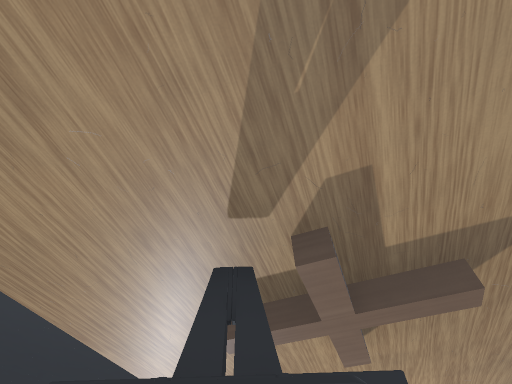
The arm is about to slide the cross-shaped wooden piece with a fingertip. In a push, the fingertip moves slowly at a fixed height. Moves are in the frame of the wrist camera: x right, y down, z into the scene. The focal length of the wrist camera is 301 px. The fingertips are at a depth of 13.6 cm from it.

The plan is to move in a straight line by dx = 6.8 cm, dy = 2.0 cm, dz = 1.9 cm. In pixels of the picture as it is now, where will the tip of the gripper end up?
(368, 298)

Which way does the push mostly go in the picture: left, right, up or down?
right

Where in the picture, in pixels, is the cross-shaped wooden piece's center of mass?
(337, 310)

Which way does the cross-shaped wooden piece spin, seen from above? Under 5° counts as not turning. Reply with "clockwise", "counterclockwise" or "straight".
clockwise
